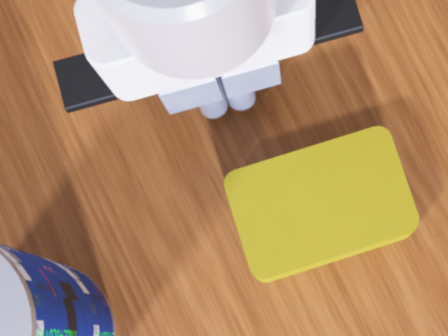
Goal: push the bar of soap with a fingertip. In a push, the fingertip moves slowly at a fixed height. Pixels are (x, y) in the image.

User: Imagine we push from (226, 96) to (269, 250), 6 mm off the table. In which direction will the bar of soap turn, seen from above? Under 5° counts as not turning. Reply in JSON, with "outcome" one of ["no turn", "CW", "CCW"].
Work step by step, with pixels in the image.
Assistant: In the image, it goes mostly down.
The center of mass is at (320, 205).
The push's line passes left of the center of mass.
Pushing down, left of the center of mass, turns it counterclockwise.
Answer: {"outcome": "CCW"}
